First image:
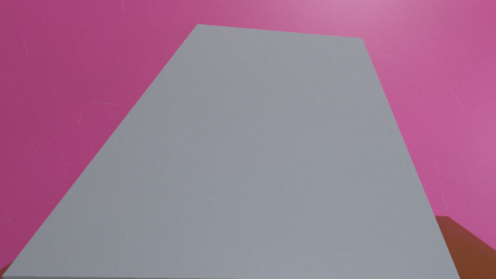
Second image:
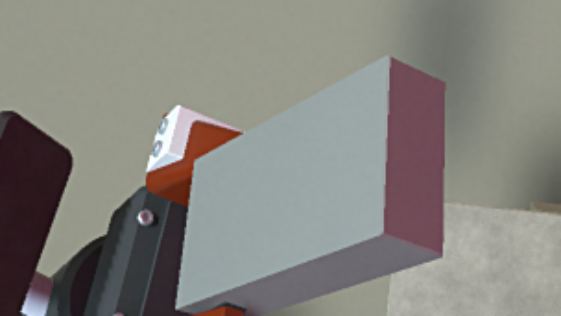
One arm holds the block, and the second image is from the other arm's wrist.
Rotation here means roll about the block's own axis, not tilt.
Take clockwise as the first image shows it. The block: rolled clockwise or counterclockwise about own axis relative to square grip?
clockwise
